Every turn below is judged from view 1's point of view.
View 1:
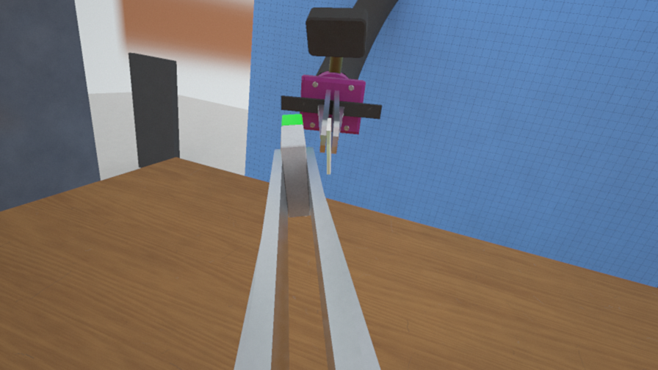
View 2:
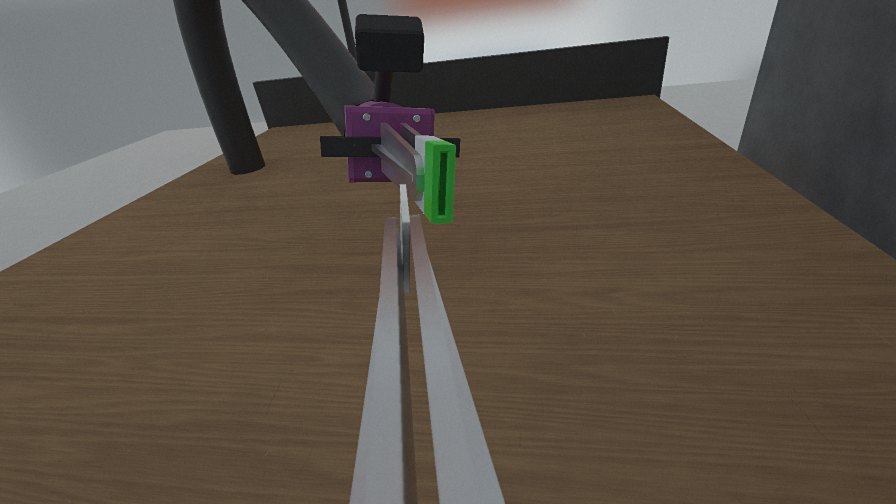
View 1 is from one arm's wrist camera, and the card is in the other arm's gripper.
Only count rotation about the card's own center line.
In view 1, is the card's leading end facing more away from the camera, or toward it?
toward

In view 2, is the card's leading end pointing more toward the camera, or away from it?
away

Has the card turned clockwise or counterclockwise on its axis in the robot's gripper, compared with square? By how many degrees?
counterclockwise, 5°
